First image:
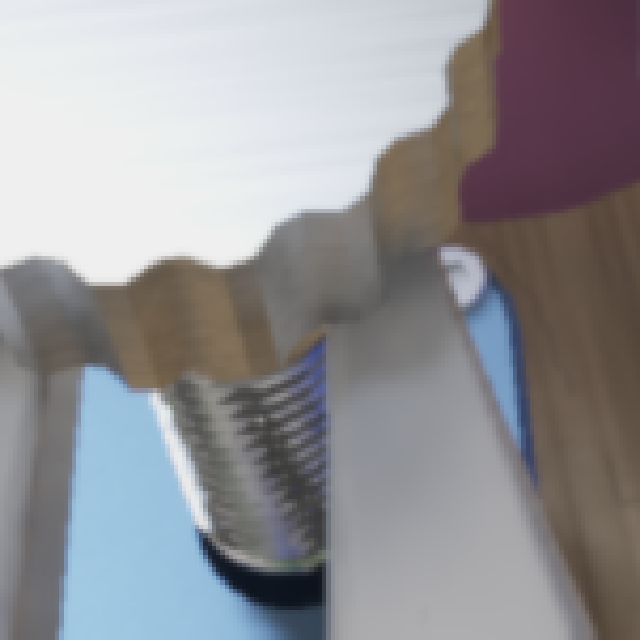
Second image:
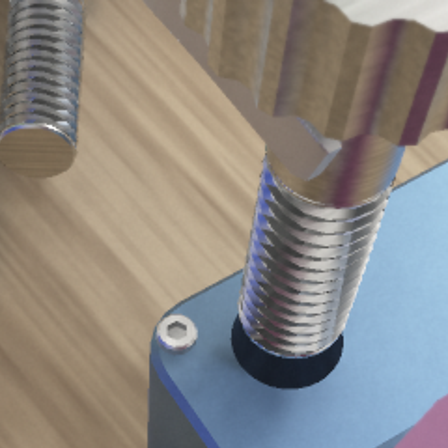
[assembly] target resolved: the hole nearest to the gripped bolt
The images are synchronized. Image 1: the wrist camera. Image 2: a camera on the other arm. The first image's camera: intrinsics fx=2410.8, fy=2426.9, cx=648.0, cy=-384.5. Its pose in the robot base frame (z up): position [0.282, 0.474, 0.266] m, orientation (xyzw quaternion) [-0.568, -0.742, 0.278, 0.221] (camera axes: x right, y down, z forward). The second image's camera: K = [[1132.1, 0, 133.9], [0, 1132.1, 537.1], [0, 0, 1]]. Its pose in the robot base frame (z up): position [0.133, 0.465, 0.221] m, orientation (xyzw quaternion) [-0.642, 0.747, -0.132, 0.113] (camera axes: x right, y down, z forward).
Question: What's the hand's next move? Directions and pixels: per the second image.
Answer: It's lined up and straight, so guide it straight in.

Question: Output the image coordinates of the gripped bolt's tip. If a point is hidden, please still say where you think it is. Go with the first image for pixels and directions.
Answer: (291, 475)

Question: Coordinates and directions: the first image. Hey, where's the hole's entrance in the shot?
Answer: (299, 503)

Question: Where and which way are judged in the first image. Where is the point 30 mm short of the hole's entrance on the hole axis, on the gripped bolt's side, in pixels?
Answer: (259, 340)

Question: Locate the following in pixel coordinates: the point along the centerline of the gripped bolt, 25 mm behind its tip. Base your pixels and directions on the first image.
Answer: (253, 335)

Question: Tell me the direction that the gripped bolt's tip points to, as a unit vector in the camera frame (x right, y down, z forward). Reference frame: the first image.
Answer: [0.00, 0.66, 0.75]

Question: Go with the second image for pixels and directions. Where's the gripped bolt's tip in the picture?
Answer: (291, 313)

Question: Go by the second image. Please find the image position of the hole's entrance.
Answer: (287, 339)

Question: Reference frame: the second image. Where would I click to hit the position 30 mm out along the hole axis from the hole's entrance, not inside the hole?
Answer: (317, 217)

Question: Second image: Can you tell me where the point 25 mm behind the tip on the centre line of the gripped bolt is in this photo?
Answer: (319, 205)

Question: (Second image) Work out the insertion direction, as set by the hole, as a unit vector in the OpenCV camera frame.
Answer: [0.00, 0.34, 0.94]

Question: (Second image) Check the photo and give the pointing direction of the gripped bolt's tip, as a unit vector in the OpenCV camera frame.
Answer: [-0.01, 0.35, 0.94]

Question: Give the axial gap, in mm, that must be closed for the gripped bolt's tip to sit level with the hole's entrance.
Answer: 6.8 mm

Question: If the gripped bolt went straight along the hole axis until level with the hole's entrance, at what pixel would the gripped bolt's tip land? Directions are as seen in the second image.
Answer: (285, 337)

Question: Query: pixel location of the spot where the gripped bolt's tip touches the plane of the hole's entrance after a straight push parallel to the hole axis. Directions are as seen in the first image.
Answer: (299, 508)

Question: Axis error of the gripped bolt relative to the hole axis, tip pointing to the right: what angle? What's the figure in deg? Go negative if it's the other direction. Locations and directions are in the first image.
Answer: 1
